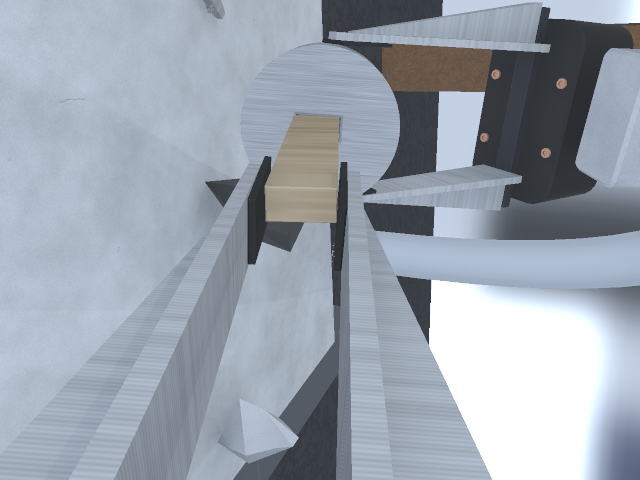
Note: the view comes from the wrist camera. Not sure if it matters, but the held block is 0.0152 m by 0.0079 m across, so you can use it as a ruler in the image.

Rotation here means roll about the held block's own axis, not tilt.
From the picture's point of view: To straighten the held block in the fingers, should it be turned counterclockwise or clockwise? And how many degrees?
Clockwise, 2.9 deg
